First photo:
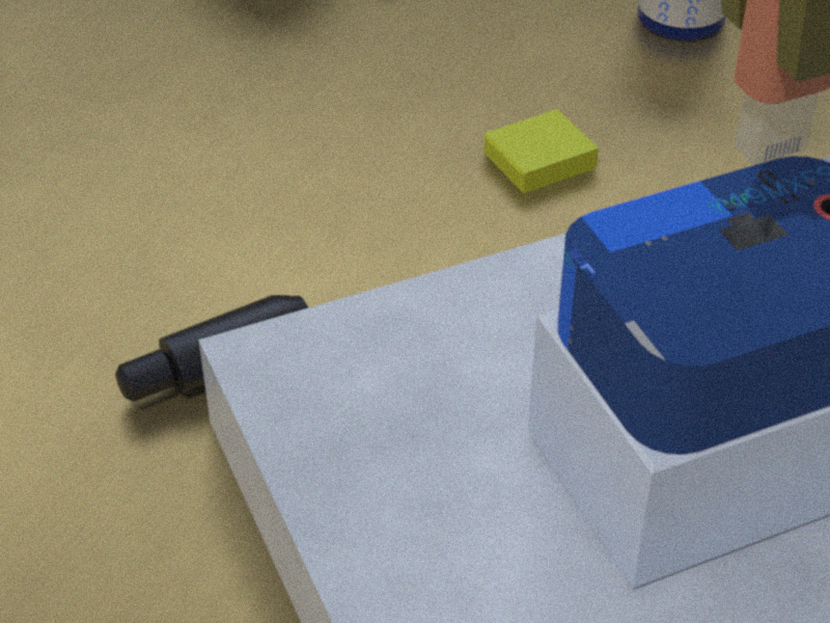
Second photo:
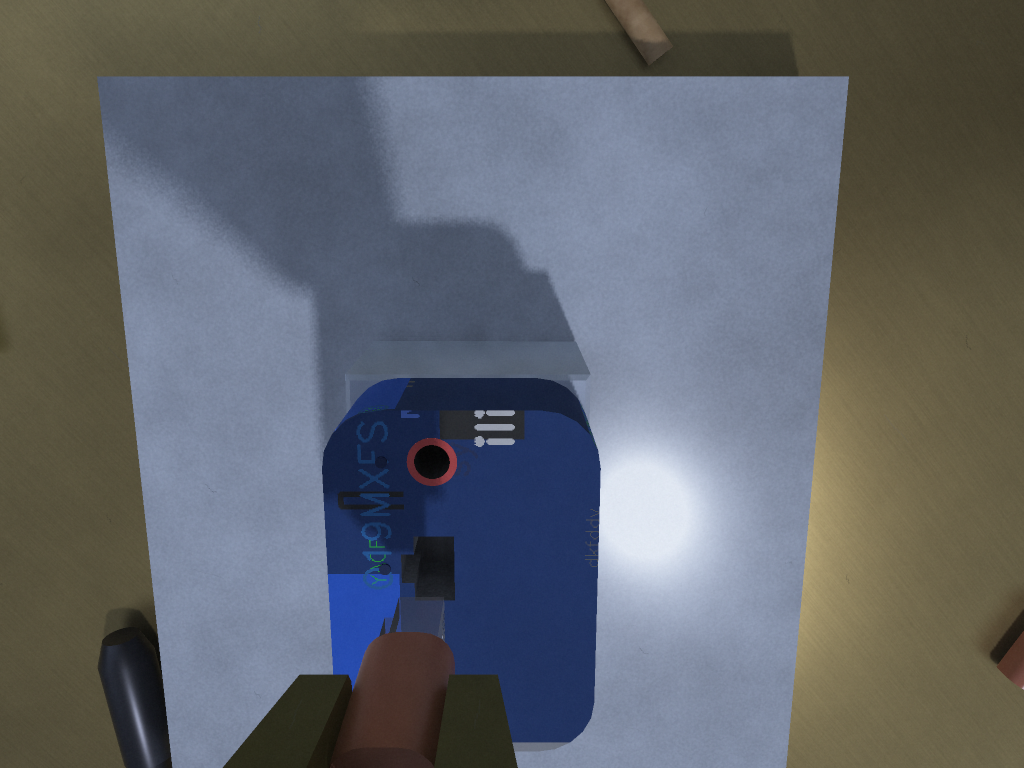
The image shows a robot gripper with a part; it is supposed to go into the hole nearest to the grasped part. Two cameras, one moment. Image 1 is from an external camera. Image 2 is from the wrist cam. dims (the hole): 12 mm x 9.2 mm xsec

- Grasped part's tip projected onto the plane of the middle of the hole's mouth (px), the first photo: (753,232)
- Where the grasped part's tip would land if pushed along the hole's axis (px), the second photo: (434,569)
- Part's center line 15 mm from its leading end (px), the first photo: (784,81)
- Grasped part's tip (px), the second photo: (422,631)
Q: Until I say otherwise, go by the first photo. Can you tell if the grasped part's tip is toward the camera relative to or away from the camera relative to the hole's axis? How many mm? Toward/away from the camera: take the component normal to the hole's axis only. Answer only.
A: Toward, 0.1 mm
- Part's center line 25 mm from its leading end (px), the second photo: (400,742)
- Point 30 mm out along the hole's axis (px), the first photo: (779,106)
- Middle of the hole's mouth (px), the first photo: (753,232)
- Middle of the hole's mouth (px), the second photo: (434,568)
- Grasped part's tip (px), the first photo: (770,148)
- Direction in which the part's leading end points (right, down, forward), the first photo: [0.00, 0.73, 0.68]
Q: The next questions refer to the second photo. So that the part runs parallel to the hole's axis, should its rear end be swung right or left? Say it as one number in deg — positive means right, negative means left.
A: 0
